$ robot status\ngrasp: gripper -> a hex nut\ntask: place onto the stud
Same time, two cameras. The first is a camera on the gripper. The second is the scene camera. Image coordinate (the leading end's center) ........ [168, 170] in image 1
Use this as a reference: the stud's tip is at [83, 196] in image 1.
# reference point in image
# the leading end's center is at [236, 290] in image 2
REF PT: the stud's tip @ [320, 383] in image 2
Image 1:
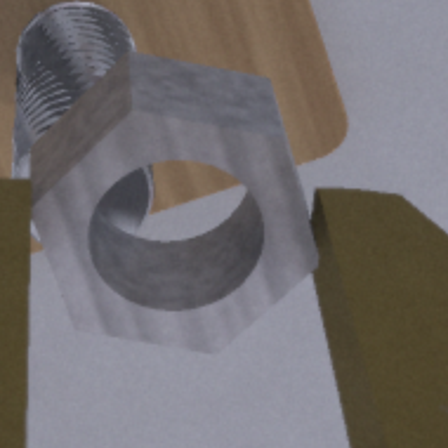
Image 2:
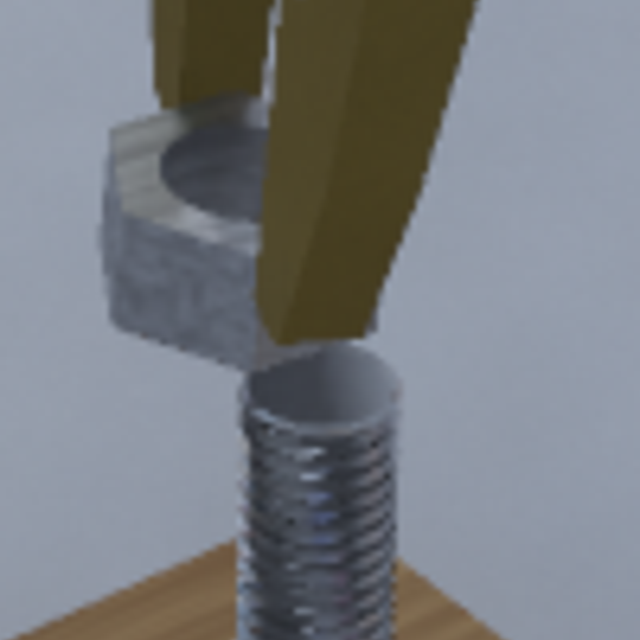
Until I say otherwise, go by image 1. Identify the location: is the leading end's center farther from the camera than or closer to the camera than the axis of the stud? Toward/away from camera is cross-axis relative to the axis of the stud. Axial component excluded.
Closer

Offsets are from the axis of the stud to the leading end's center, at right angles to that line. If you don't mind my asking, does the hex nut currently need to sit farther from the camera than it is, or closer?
farther

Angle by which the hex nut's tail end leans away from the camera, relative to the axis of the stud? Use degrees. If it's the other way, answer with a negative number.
4.3

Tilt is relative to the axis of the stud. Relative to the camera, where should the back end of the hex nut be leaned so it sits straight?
Toward the camera

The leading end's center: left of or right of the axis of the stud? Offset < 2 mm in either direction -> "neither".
Right

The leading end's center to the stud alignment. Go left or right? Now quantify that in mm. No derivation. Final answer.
5.8 mm left

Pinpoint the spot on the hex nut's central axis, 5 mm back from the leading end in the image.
[172, 208]

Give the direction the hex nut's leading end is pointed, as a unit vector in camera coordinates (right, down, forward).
[0.02, -0.51, 0.86]

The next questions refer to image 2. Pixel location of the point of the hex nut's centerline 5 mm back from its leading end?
[243, 221]

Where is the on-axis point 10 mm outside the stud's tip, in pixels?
[324, 246]

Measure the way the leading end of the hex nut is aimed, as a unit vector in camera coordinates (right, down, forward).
[-0.09, 0.83, 0.54]

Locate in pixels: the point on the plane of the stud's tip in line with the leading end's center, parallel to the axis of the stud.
[235, 342]

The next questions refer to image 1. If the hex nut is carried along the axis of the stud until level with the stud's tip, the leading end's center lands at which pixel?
[164, 146]

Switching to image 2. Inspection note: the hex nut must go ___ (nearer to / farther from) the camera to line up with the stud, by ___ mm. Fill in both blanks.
Nearer to, 4.0 mm
